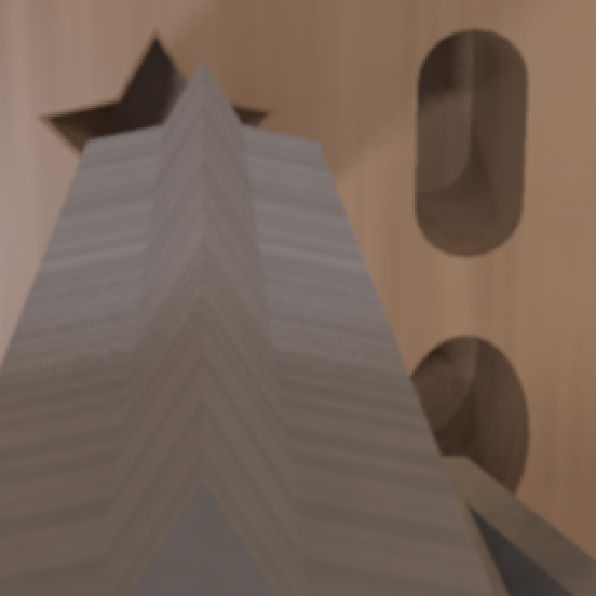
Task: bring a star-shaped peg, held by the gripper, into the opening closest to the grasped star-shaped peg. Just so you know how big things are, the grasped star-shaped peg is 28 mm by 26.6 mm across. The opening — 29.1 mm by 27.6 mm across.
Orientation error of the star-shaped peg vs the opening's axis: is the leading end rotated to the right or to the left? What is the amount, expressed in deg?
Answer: Right, 1°
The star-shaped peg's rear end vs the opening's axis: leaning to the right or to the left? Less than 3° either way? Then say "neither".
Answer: neither
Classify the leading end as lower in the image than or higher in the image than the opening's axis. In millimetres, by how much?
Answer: 0 mm
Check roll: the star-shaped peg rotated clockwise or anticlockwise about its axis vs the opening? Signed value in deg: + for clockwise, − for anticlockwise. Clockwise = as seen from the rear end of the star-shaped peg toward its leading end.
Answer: 1
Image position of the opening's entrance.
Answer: x=158, y=152
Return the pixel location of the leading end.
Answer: x=202, y=177
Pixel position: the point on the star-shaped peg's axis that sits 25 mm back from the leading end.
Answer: x=202, y=243
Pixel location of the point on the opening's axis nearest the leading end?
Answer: x=157, y=173
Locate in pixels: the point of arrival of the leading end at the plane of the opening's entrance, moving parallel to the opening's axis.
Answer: x=201, y=155
